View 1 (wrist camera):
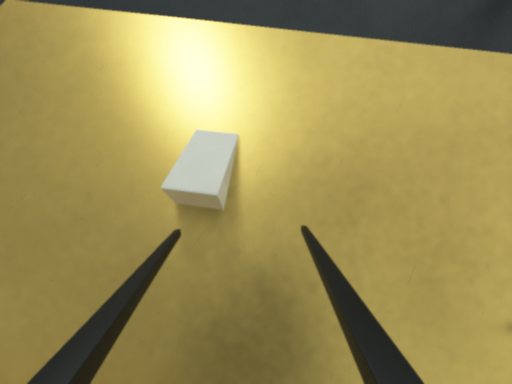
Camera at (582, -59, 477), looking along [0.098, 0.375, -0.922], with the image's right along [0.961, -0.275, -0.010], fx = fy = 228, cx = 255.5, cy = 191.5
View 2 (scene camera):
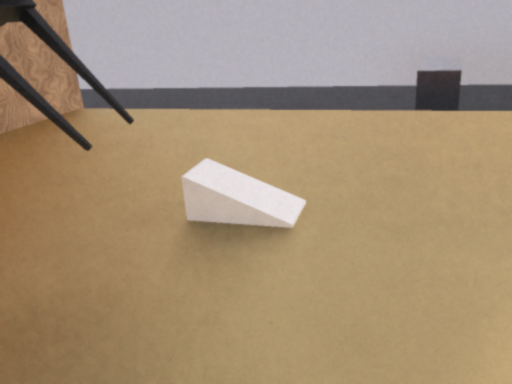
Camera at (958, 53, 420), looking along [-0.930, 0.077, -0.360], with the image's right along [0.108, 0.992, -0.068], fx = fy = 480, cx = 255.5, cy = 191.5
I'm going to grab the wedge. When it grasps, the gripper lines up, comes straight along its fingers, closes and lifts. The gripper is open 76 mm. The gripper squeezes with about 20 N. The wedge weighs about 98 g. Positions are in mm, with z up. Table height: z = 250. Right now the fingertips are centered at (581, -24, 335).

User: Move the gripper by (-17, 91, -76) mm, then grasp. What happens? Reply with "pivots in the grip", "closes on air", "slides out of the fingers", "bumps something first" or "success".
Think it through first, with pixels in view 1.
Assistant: Open fingertips: (174, 171) and (244, 169)
Their height above the table: 9 mm
Way in: clear.
The fingers overlap it by 42 mm from their tips.
Width at the pads: 54 mm
Once gripped, the pads press on it head-on.
Weight: about 98 g
Center of mass: (203, 172)
The pads can hold that.
Answer: success

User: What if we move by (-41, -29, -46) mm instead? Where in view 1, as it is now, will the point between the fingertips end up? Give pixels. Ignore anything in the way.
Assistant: (202, 296)

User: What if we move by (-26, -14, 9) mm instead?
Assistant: (201, 261)
